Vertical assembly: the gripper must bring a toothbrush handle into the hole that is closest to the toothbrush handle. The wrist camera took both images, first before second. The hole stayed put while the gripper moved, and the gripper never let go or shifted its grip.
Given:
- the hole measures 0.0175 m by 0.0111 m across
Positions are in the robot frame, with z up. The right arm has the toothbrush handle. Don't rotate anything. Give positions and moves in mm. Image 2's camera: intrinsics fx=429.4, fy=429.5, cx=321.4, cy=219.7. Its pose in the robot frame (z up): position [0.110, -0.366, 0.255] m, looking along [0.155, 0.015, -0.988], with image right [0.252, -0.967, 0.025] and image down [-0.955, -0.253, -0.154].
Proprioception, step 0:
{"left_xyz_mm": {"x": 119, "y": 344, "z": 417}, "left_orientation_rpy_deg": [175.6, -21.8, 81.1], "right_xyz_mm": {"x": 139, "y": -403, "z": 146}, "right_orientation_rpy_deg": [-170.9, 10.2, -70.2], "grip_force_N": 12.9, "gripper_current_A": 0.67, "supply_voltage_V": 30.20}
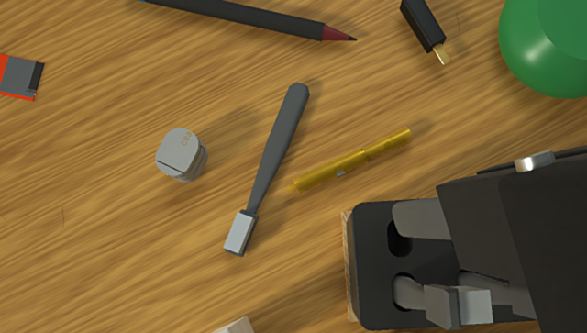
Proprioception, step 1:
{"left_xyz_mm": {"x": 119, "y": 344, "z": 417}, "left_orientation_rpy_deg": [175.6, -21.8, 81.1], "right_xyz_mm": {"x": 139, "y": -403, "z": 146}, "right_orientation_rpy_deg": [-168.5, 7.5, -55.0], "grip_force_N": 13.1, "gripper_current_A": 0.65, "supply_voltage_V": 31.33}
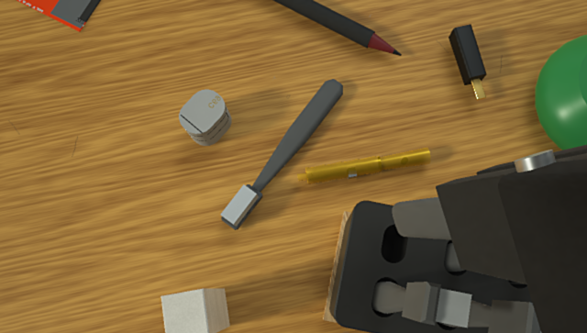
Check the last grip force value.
13.1 N
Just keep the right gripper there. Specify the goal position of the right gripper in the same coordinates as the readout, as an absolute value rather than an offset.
{"x": 139, "y": -403, "z": 146}
